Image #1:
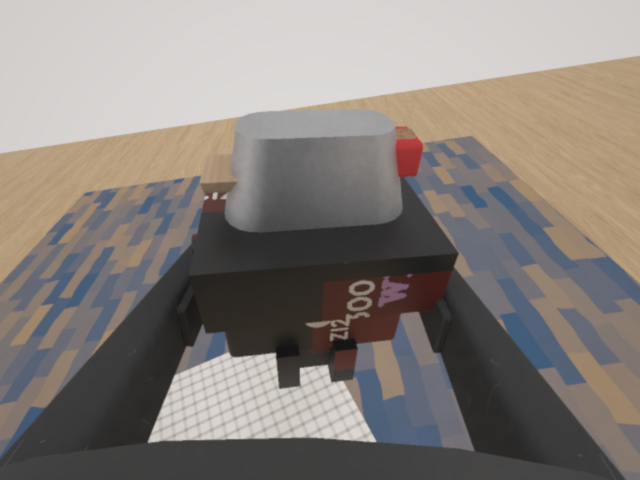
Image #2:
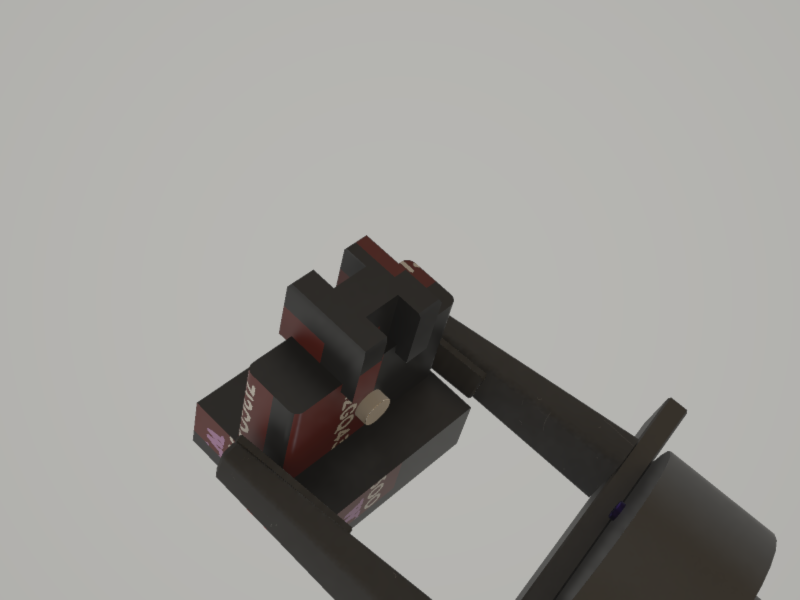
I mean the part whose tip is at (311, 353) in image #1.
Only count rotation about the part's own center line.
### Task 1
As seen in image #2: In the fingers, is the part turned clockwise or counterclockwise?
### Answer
Clockwise
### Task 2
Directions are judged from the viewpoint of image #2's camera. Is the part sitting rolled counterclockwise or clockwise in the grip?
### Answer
Clockwise
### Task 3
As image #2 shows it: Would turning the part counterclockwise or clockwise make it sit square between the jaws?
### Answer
Counterclockwise
